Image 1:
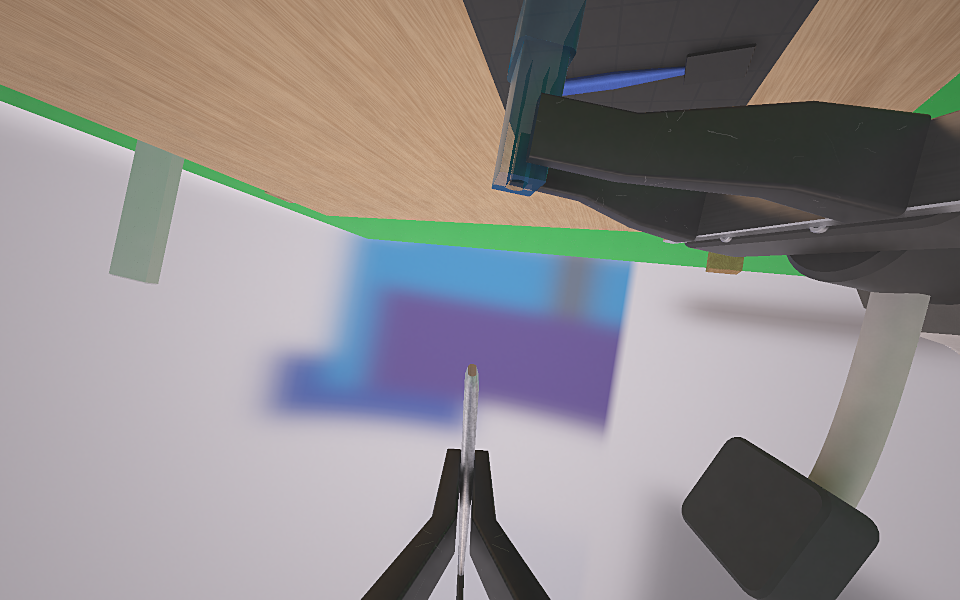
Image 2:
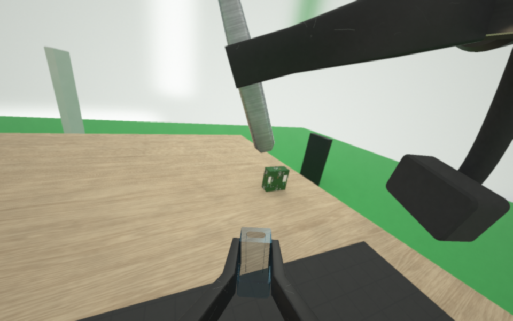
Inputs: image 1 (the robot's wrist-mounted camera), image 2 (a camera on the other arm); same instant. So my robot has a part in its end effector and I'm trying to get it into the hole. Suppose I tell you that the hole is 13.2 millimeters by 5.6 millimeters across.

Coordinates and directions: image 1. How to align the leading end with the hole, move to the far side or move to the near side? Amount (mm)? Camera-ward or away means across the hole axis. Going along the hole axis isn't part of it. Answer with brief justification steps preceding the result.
Image 1: leading end at (472, 369), hole at (516, 185)
Image 2: leading end at (266, 150), hole at (255, 234)
Let g be the gap along the axis, d the offset away from image 1's camera, and s the offset to the right in image 1
s ≈ -2.9 mm
In image 1 it looks 56.3 mm out along the axis: 0.97 g + 0.26 d = 56.3
In image 2 it looks 3.7 mm across the axis (right is positive): -0.99 d + 0.13 s = 3.7
Solving: g = 59.1 mm, d = -4.1 mm
Answer: far side, 4.1 mm
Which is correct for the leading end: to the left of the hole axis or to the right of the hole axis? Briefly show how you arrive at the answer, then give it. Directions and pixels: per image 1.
Leading end at (472, 369), hole at (516, 185)
Gap along the axis ≈ 59.4 mm
Pushed straight in, it lands at (507, 180)
Its miss has a component of 9.4 px left
Scale that way ≈ 3.25 px/mm
Offset = 9.4 / 3.25 = 2.9 mm
Answer: left
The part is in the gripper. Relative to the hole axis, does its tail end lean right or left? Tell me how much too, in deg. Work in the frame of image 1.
right, 6 deg
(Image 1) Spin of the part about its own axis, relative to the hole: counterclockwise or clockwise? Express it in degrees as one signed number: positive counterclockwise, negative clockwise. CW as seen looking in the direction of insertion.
+2
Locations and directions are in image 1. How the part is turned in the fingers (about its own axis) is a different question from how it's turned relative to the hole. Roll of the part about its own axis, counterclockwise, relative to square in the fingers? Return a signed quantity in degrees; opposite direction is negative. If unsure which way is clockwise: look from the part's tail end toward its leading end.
-2
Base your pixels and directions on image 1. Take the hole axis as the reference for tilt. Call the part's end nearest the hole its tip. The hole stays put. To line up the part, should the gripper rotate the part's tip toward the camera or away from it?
Rotate the tip 17° away from the camera.
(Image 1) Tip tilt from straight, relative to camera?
17° toward the camera.
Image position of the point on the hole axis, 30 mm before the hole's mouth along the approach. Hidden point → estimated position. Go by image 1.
(498, 279)
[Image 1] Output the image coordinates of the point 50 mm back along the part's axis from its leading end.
(465, 488)
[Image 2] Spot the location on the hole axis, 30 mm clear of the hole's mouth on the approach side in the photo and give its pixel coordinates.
(257, 196)
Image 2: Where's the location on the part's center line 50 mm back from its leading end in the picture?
(242, 55)
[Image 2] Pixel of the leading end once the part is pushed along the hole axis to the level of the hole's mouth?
(261, 231)
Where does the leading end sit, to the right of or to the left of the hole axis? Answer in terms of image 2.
right
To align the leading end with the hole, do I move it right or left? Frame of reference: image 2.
left
